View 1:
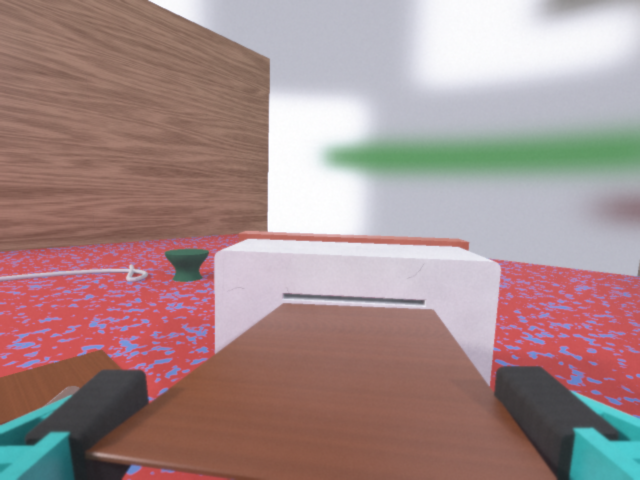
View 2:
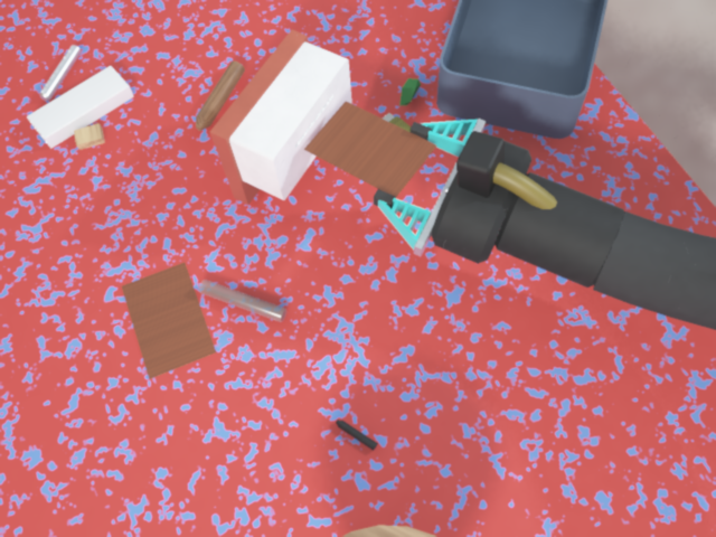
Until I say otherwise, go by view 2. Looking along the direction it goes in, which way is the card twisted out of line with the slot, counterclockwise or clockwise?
It's twisted 2° counterclockwise out of line.
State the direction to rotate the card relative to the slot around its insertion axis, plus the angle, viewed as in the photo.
clockwise, 2°
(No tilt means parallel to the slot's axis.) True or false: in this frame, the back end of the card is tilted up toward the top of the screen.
False
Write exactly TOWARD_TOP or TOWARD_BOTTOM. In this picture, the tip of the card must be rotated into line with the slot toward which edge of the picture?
TOWARD_BOTTOM
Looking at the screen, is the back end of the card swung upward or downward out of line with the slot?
downward
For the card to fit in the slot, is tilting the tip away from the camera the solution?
No
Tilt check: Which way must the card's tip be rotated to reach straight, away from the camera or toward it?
The tip must be rotated 8° toward the camera.
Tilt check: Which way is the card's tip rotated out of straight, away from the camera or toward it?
The tip is rotated 8° away from the camera.
